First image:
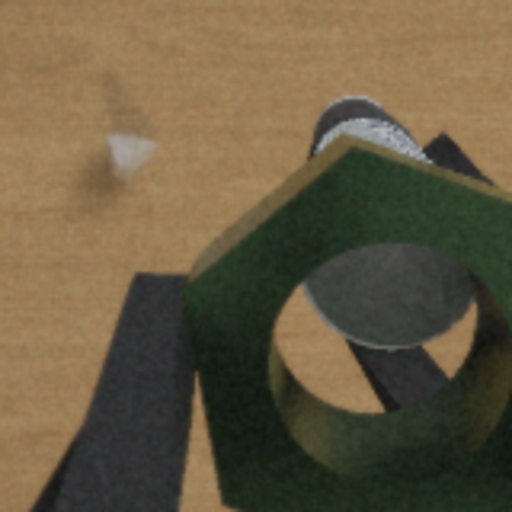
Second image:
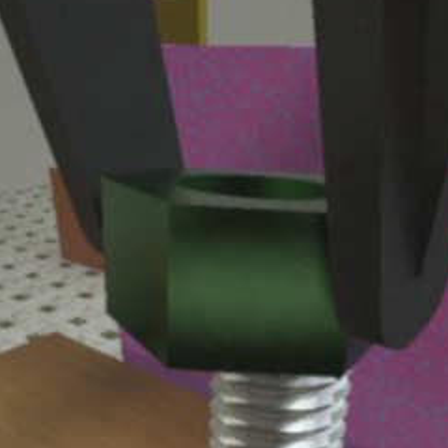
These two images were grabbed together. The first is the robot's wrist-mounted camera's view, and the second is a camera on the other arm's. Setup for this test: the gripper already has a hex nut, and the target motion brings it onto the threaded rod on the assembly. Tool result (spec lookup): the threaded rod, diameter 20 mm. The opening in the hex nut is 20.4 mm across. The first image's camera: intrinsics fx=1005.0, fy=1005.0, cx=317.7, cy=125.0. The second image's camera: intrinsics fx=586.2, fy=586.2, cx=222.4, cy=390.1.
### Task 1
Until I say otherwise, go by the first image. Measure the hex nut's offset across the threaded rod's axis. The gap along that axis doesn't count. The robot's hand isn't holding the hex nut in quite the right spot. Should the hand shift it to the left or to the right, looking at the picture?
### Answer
It should shift it to the right.

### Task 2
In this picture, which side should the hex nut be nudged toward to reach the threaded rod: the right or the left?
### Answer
It should be nudged toward the right.

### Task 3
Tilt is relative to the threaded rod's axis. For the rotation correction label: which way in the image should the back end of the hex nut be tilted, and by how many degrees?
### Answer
Left, 2°

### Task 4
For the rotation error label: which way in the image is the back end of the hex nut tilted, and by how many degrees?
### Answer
Right, 2°

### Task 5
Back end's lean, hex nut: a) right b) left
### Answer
a

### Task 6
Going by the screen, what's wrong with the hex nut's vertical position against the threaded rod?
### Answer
It's low
